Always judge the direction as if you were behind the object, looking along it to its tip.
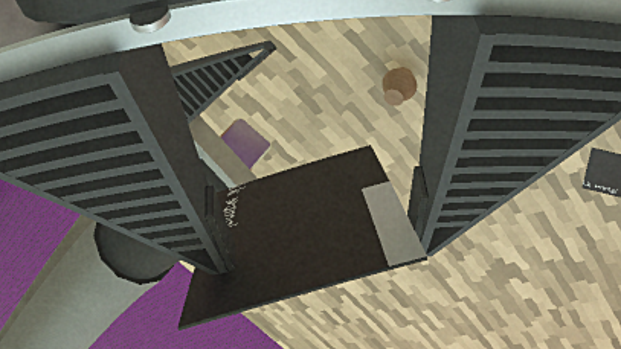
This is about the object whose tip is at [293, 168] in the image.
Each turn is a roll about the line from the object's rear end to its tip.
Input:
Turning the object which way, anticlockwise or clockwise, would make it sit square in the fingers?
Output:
clockwise
